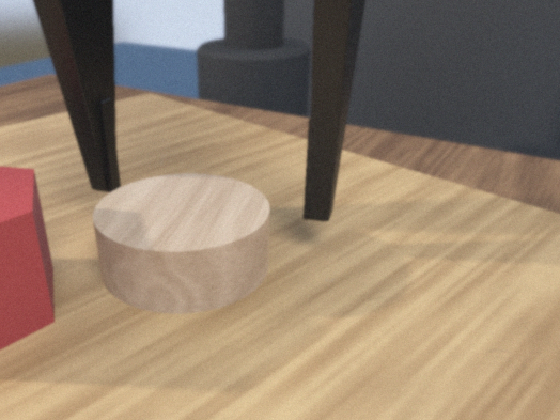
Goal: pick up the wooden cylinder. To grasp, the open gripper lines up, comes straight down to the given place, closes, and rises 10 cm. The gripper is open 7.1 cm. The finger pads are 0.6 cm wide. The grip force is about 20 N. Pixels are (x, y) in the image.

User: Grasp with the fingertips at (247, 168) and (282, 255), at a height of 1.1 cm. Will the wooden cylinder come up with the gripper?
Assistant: No
